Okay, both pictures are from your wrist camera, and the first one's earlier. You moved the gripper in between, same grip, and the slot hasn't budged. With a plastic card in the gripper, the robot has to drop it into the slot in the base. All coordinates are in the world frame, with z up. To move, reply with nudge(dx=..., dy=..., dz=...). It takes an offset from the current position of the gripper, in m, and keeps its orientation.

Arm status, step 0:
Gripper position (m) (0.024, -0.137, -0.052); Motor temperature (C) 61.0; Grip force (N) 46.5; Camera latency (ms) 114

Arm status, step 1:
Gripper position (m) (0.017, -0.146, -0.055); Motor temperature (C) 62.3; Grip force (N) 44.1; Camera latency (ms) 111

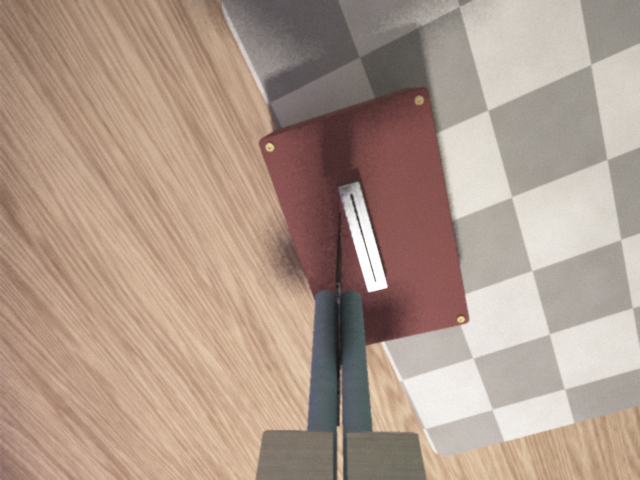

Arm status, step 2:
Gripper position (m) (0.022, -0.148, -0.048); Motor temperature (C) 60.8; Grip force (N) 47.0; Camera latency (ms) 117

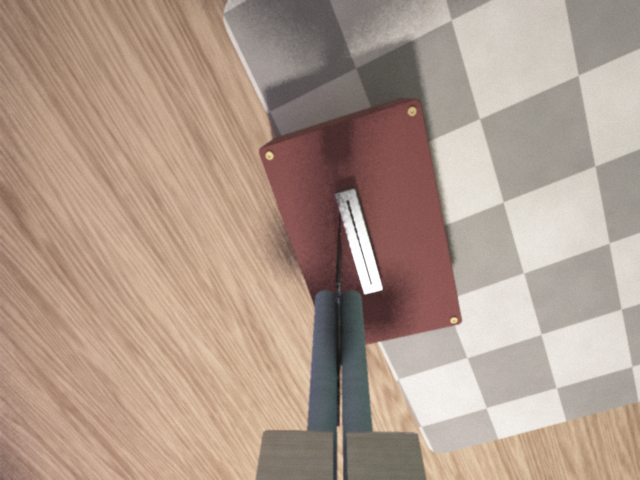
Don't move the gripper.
nudge(dx=0.000, dy=0.000, dz=0.000)
